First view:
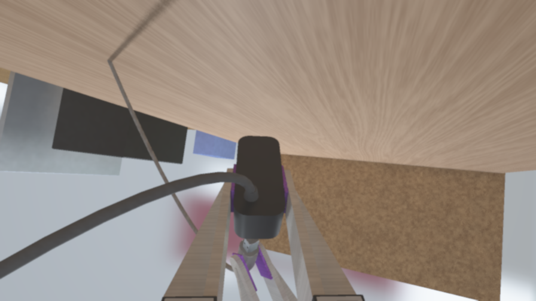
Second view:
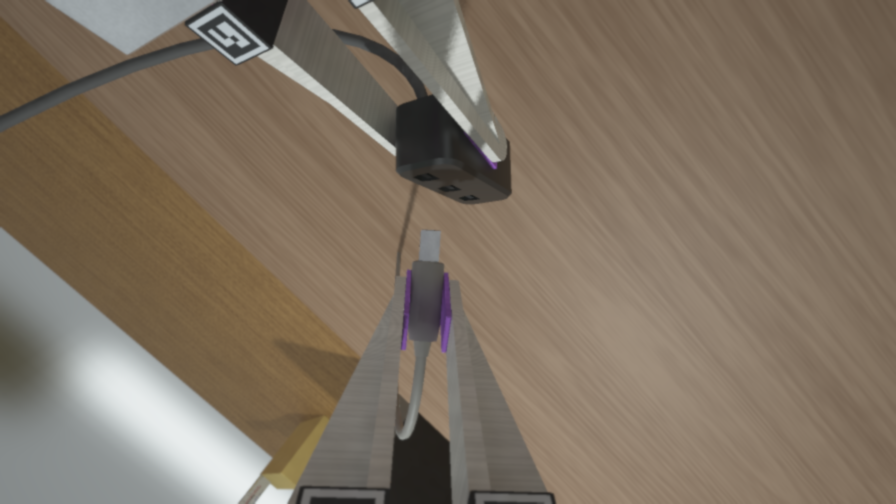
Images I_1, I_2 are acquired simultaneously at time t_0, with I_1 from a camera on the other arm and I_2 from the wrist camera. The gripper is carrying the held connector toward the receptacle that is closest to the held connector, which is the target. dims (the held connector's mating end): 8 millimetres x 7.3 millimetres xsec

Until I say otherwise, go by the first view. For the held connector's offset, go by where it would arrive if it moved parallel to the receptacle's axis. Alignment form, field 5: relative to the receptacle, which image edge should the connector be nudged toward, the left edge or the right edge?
Left edge
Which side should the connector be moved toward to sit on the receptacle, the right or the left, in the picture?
left
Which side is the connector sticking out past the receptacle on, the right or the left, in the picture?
right
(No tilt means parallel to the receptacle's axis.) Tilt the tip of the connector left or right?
Left
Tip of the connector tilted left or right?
Right
